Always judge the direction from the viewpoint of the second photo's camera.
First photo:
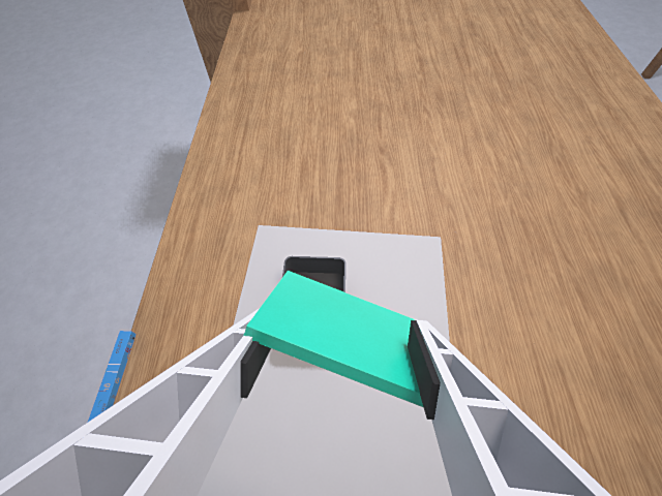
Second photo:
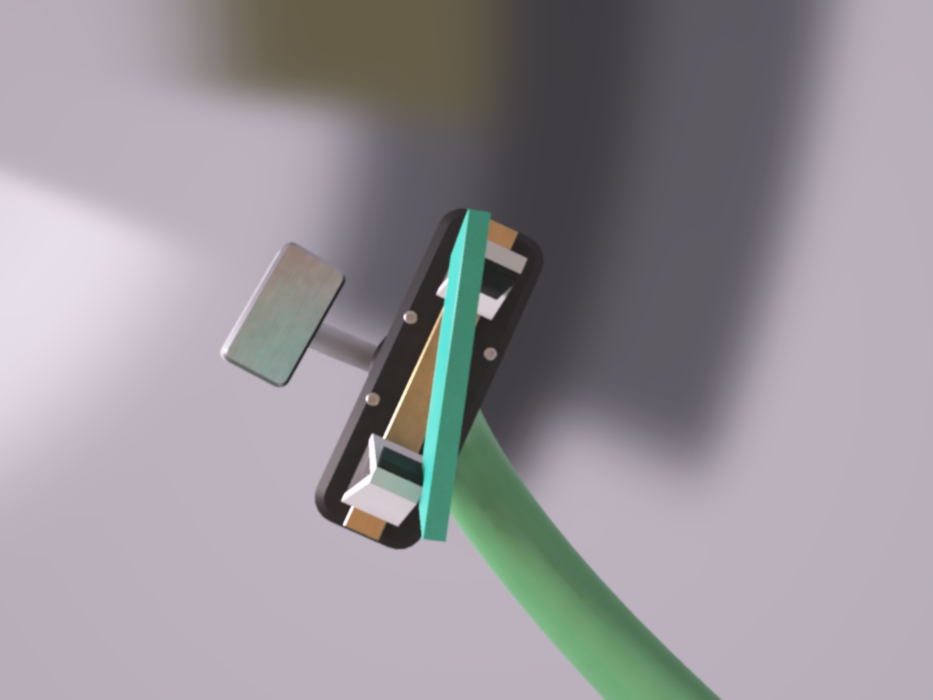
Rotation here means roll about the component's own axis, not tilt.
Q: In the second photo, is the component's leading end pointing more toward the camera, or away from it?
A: toward

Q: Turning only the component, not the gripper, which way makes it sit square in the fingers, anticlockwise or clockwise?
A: clockwise
